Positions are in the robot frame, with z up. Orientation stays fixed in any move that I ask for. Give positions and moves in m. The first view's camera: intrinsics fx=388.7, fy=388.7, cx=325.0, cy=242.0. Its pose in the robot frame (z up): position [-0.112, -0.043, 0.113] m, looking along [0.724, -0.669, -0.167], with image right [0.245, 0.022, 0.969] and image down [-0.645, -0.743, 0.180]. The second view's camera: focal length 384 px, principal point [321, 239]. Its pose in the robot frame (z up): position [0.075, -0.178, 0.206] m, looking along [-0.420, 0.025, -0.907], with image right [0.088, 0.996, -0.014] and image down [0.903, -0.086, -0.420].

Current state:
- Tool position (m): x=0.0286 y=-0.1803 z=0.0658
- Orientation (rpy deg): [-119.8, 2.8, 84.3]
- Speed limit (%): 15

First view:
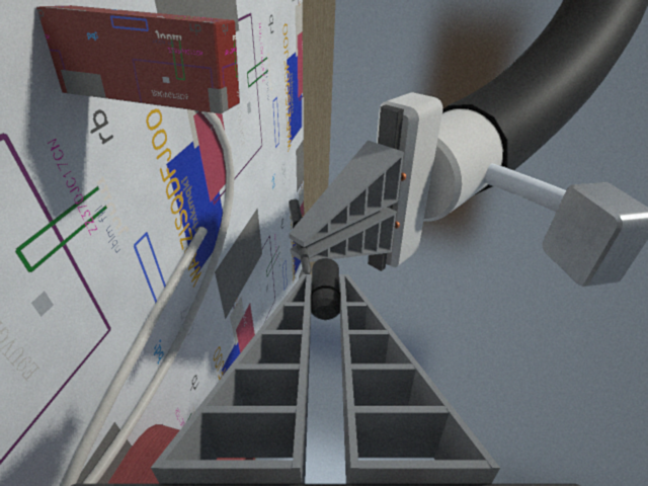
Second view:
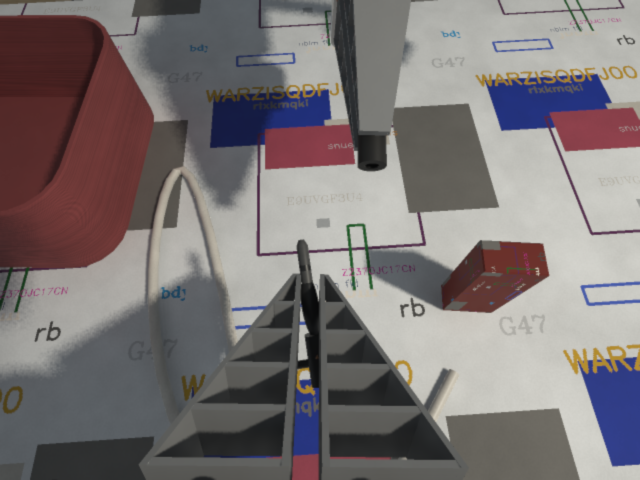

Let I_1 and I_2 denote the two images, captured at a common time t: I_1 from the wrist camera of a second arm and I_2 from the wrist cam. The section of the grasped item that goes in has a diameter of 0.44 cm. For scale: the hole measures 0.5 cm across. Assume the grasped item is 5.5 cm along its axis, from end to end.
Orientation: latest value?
[-119.8, 2.8, 84.3]

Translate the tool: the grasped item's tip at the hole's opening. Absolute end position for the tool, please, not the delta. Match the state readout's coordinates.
x=0.0079 y=-0.1521 z=0.0794
